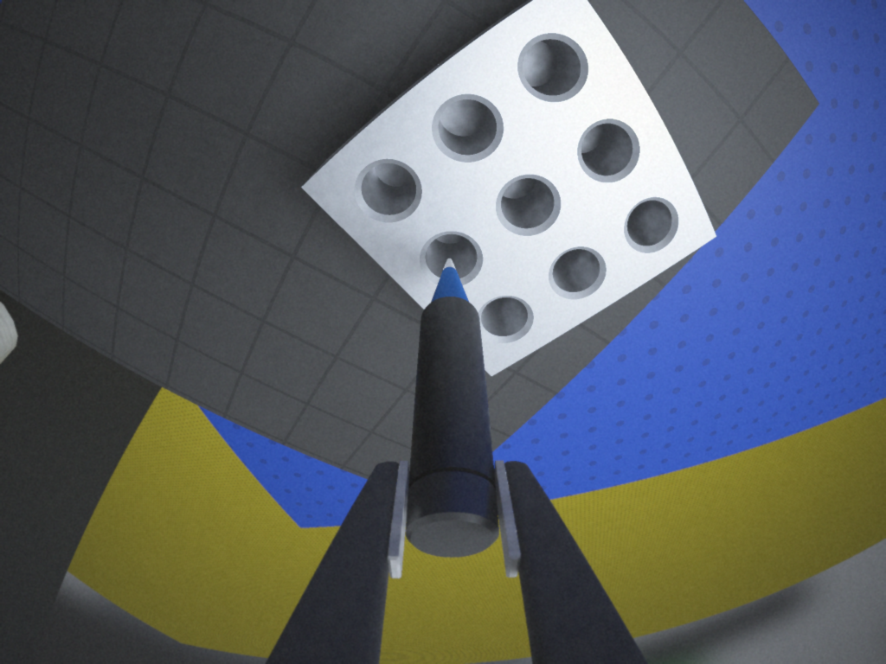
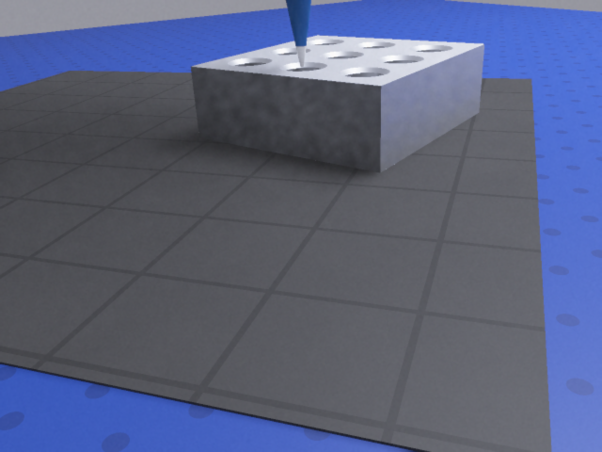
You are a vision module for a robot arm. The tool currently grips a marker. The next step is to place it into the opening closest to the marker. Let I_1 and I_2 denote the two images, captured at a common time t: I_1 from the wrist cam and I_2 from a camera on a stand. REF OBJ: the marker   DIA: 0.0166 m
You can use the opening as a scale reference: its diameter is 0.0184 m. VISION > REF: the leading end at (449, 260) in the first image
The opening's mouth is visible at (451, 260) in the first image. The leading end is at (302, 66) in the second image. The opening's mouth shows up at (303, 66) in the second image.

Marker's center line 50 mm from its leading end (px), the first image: (450, 349)
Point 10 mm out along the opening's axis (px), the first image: (451, 273)
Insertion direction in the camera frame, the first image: [0.00, -0.59, 0.81]
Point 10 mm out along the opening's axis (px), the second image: (302, 44)
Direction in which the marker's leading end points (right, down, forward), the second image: [0.05, 0.90, 0.43]
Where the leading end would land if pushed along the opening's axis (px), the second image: (302, 66)
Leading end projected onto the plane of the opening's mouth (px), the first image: (449, 260)
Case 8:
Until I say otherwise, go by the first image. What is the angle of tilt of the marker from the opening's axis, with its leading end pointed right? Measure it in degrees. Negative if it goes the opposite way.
0
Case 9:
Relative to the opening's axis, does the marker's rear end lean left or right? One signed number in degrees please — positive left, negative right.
0
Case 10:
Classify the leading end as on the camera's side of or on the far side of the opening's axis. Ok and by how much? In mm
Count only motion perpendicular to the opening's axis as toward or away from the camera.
0.0 mm
